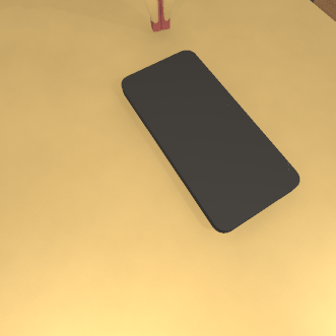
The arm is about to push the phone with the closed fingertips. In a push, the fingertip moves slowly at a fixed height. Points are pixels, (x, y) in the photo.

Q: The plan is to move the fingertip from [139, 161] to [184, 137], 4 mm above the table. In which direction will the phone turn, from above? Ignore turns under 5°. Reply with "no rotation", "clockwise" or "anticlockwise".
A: no rotation

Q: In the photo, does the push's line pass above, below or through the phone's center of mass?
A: Through it
